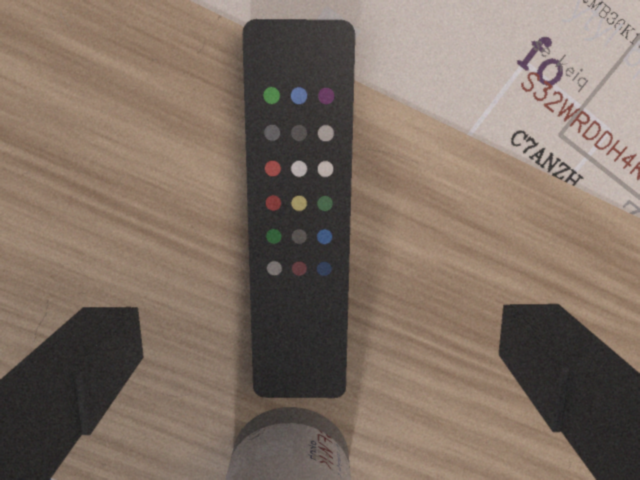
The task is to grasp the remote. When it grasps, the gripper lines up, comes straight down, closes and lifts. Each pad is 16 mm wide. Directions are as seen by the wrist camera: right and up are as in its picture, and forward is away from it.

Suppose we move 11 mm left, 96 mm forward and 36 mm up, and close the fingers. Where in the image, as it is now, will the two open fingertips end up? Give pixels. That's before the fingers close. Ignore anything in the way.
(188, 222) and (405, 220)

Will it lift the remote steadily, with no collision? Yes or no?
Yes

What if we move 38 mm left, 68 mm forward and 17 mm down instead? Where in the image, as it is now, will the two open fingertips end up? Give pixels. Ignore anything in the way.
(108, 342) and (354, 340)

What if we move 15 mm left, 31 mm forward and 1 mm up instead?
(129, 313) and (425, 311)
